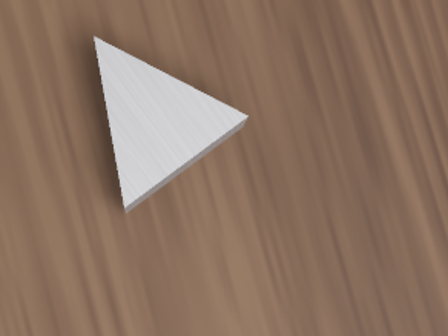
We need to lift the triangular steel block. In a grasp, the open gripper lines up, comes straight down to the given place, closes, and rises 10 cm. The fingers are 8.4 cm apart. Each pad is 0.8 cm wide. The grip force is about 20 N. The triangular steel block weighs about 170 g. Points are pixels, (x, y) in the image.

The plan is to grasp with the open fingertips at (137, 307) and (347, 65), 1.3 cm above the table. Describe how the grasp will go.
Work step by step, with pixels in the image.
Way in: clear.
Between the pads: nothing. They close 0.6 cm to the side of it.
Answer: The fingers miss it, and close on air.
